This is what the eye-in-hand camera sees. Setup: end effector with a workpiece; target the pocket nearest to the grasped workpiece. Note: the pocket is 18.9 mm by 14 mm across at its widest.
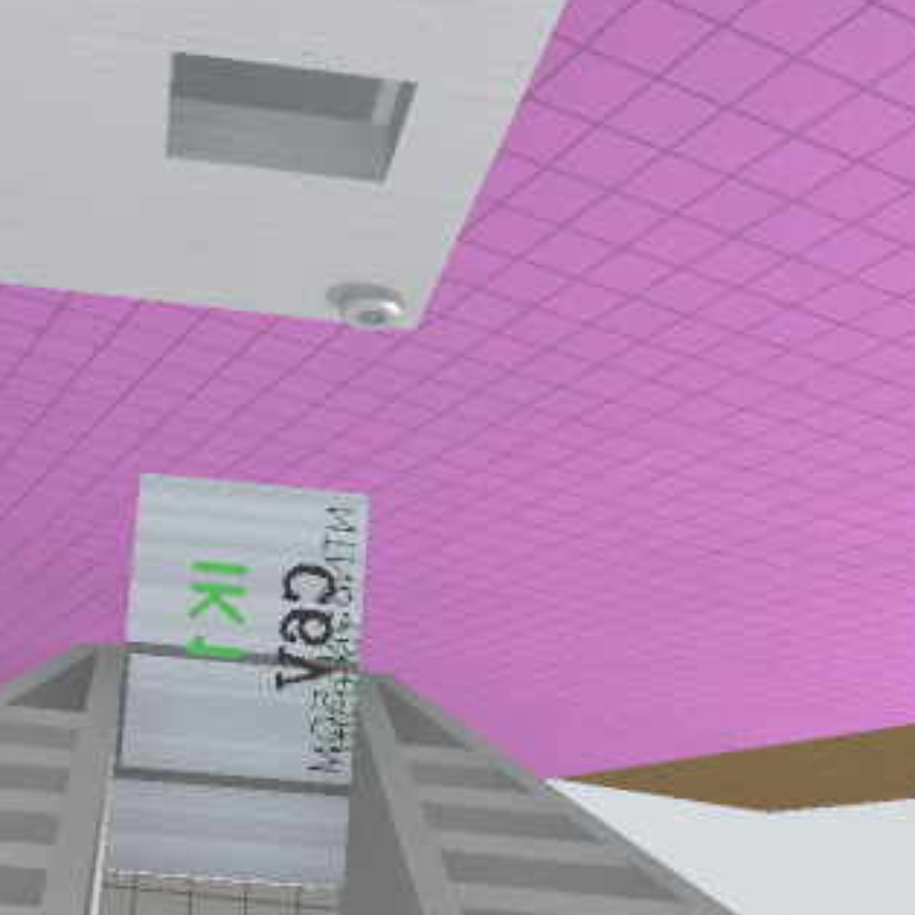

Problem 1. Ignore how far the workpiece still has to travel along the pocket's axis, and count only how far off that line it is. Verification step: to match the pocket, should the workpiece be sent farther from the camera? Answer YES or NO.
NO
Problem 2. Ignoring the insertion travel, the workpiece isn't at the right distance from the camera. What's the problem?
It's too far from the camera.
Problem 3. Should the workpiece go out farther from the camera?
No
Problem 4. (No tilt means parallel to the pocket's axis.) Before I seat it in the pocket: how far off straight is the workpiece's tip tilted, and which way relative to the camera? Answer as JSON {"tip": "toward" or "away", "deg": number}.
{"tip": "toward", "deg": 3}
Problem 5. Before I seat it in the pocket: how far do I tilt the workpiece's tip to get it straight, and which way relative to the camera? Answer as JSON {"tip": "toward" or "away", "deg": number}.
{"tip": "away", "deg": 3}
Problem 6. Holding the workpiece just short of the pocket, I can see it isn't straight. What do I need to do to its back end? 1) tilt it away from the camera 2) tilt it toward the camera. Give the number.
2
